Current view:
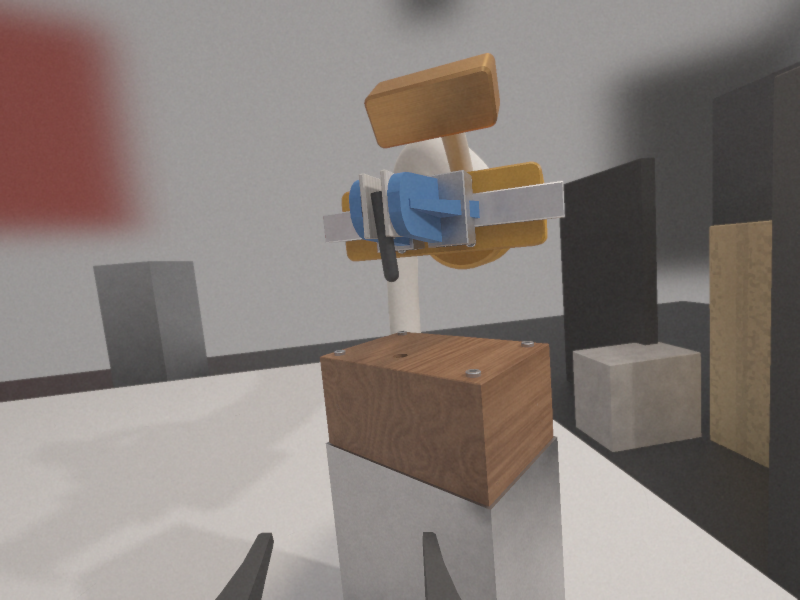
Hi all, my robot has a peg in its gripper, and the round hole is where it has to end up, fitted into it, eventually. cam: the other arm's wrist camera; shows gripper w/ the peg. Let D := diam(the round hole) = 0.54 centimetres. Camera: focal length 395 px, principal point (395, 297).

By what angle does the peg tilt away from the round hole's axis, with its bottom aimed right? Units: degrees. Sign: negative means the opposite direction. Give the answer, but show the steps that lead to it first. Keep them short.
Bottom at (392, 282)
20 mm back along its center line: (382, 222)
If it were straight, that would be at (387, 221)
The difference has a component of 4.5 px left
At about 3.02 px/mm, that's 4.5 / 3.02 = 1.5 mm
Its top leans asin(1.5 / 20) = 4° that way, so its bottom points right
So: 4

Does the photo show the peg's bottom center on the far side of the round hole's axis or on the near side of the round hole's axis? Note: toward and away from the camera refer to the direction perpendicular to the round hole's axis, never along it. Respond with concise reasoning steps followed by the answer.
Bottom at (392, 282), round hole at (400, 355)
Gap along the axis ≈ 26.8 mm
Pushed straight in, it lands at (399, 359)
Its miss has a component of 4.0 px to the near side
Scale that way ≈ 0.74 px/mm
Offset = 4.0 / 0.74 = 5.4 mm
So: Near side

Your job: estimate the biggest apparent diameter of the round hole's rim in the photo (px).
15

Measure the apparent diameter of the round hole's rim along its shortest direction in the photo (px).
4

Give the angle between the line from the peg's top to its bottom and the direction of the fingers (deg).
90

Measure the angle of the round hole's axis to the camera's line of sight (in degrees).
75

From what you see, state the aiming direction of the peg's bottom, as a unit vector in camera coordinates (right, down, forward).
[0.16, 0.98, 0.08]

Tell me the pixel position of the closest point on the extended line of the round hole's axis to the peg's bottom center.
(393, 280)
